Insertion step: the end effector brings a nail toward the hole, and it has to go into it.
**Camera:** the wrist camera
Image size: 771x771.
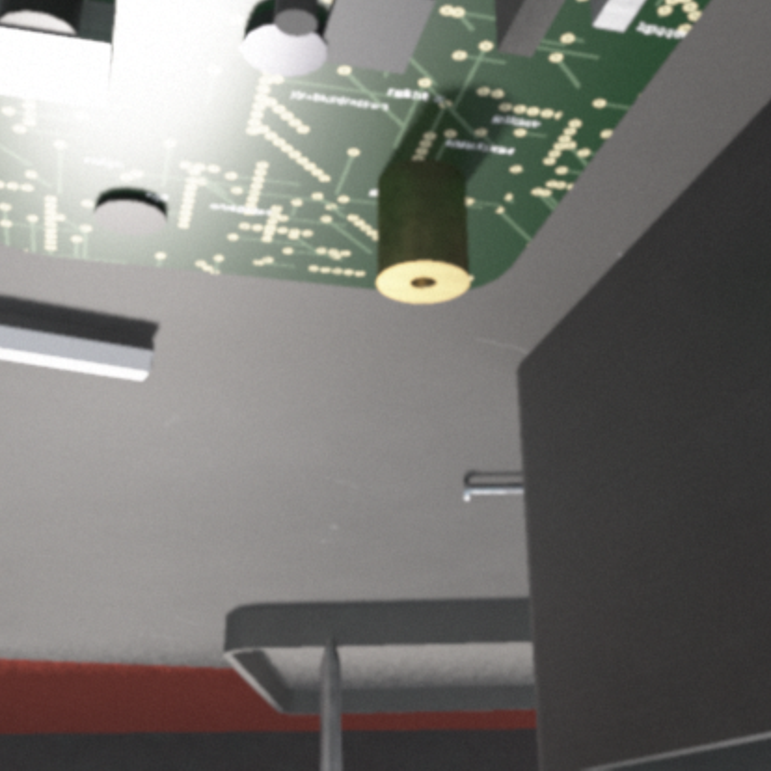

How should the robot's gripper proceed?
Swing the nail's rear end 3° towards the camera, pivoting on its tip. Move the nail 9.0 mm right and 11.7 mm towards the camera. Then slide it straight in.
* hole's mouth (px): [423, 283]
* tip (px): [331, 631]
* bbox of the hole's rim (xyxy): [410, 277, 435, 288]
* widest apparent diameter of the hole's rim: 25 px
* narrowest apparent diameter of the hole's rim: 11 px
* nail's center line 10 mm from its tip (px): [330, 744]
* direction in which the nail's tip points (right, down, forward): [-0.04, -0.89, 0.45]
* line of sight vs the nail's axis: 83°
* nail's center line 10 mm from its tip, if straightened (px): [328, 744]
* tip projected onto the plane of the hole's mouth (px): [338, 330]
